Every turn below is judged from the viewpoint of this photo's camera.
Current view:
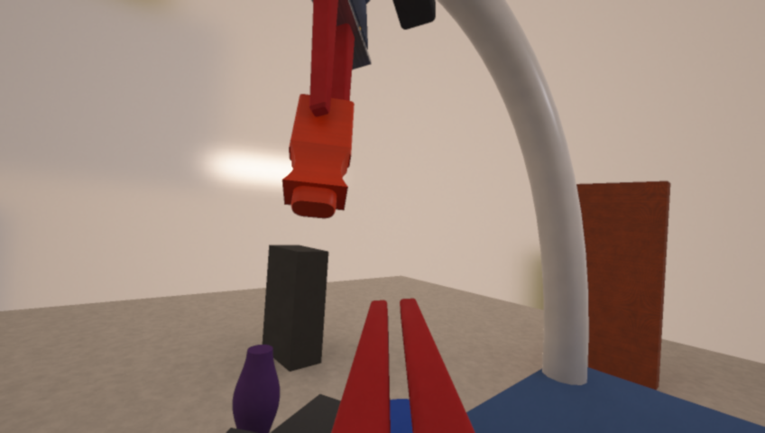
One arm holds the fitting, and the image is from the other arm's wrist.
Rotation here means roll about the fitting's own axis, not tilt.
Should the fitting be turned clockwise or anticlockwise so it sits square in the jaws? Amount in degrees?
anticlockwise, 27 degrees

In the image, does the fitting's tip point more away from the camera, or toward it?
toward

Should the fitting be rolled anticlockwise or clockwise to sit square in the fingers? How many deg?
anticlockwise, 27 degrees
